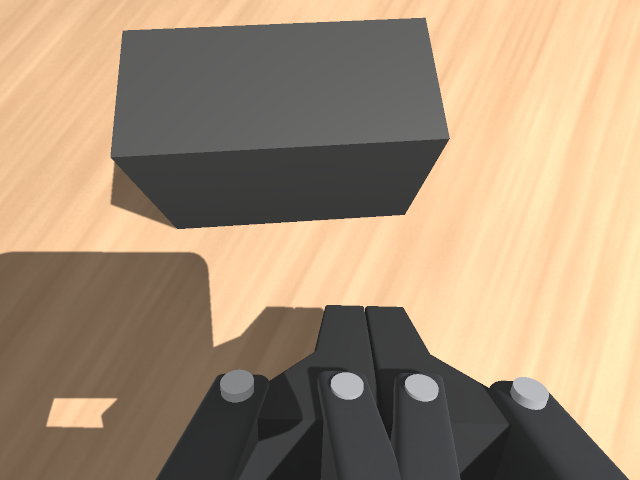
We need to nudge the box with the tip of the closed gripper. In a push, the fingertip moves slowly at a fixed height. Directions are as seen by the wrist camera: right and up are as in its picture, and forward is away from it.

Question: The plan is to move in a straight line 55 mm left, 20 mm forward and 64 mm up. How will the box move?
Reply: It slides, and turns clockwise by about 40° (seen from above).

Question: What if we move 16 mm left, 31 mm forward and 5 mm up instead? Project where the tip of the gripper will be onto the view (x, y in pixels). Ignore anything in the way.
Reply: (292, 306)

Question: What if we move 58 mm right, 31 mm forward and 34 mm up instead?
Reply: (556, 204)
